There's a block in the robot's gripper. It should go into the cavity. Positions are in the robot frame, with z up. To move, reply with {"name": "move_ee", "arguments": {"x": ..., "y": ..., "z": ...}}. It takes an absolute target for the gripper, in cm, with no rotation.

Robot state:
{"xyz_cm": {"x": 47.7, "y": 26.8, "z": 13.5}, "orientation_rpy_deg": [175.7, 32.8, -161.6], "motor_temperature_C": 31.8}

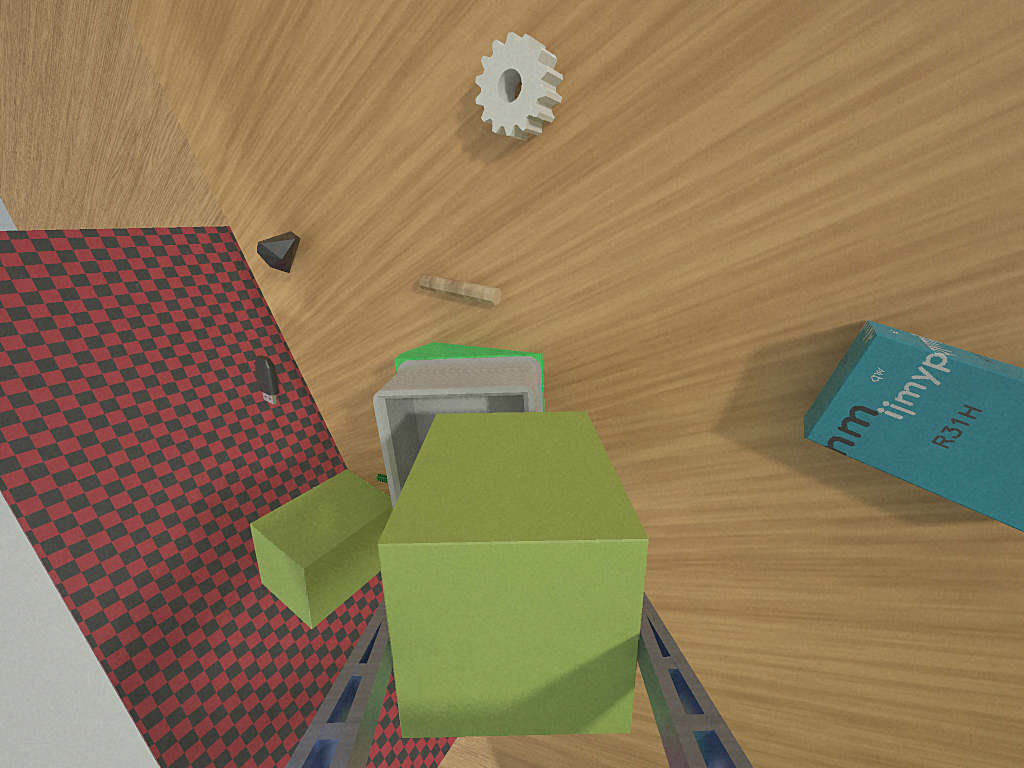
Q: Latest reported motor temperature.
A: 31.8 C
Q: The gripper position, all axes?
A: {"x": 47.7, "y": 26.8, "z": 13.5}
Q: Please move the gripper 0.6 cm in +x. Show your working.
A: Now at {"x": 47.7, "y": 26.8, "z": 13.5}
Move by {"x": 0.6, "y": 0.0, "z": 0.0}
x: 47.7 + 0.6 = 48.3
y: 26.8 + 0.0 = 26.8
z: 13.5 + 0.0 = 13.5
So: {"name": "move_ee", "arguments": {"x": 48.3, "y": 26.8, "z": 13.5}}
